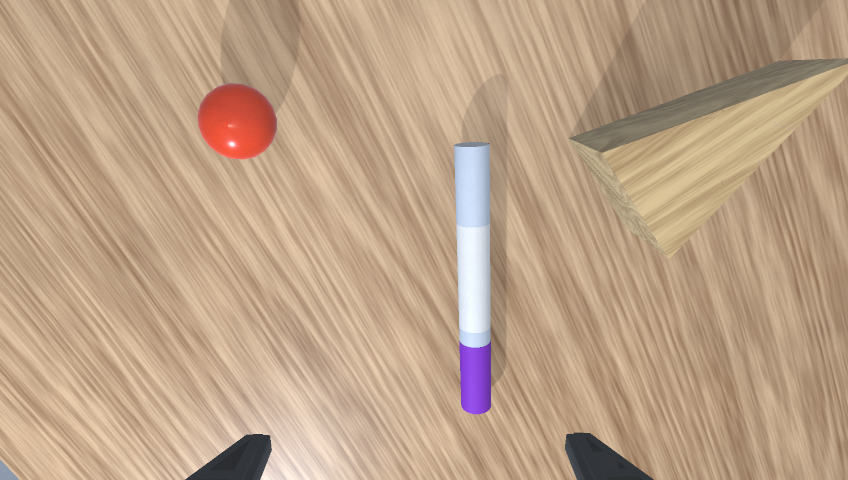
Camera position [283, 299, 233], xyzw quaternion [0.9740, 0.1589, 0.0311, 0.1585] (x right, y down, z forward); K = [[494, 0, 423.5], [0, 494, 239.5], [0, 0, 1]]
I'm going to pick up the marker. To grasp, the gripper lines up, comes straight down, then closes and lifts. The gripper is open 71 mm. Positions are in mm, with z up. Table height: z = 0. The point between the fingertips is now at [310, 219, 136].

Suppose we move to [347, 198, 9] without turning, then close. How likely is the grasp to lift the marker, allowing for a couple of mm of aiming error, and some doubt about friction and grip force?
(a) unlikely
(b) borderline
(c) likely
b

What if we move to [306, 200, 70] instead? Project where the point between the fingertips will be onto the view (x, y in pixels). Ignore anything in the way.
[393, 356]

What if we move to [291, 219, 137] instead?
[344, 425]

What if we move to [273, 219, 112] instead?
[291, 348]

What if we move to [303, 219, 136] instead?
[392, 434]

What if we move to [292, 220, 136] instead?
[349, 418]

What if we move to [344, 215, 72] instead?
[501, 350]
